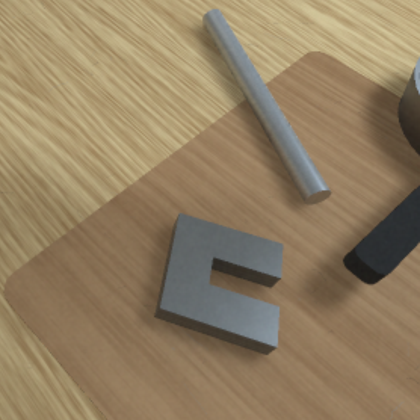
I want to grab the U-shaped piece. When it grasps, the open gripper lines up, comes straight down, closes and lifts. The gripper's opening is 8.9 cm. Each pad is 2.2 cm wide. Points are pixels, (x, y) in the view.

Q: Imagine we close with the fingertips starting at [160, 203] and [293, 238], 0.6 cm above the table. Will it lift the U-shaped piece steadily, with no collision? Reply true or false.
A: false
